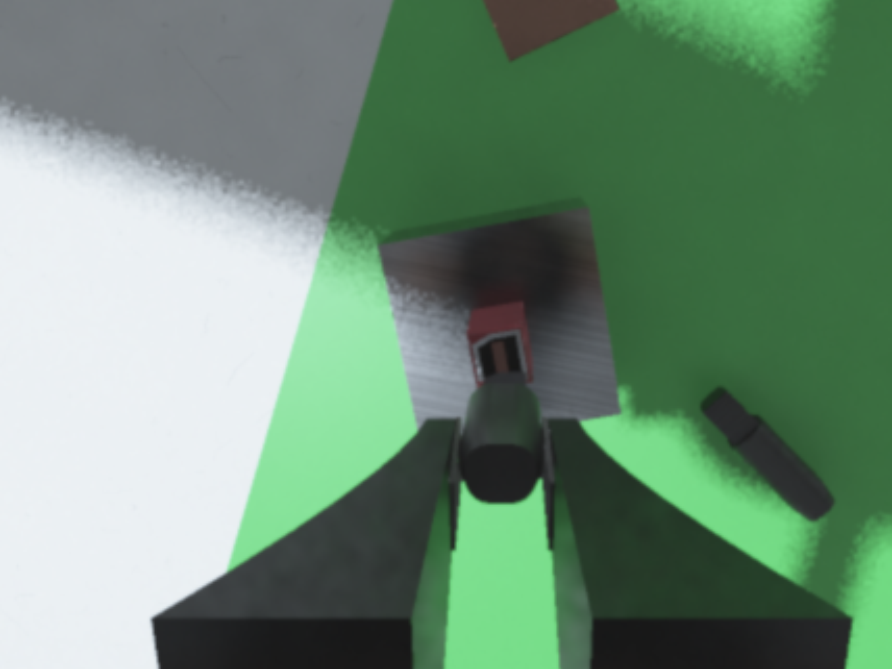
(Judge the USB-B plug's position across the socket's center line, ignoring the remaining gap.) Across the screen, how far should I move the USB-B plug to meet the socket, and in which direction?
1.2 mm to the left
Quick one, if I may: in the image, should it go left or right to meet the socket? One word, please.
left
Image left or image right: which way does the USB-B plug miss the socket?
Image right
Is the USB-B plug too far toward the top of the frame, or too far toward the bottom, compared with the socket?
Too far toward the bottom
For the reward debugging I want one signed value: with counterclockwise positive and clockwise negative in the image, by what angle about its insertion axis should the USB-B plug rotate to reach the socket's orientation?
10.4°
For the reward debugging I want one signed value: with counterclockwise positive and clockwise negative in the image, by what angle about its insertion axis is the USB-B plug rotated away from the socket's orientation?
-10.4°
